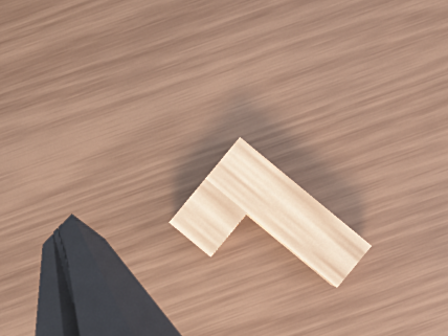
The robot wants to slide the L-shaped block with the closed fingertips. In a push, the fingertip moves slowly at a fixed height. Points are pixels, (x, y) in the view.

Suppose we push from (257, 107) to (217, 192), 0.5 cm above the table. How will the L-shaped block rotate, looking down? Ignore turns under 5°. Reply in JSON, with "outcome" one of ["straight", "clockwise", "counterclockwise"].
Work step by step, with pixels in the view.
In the view, it goes mostly down.
The center of mass is at (267, 214).
The push's line passes left of the center of mass.
Pushing down, left of the center of mass, turns it counterclockwise.
Answer: {"outcome": "counterclockwise"}
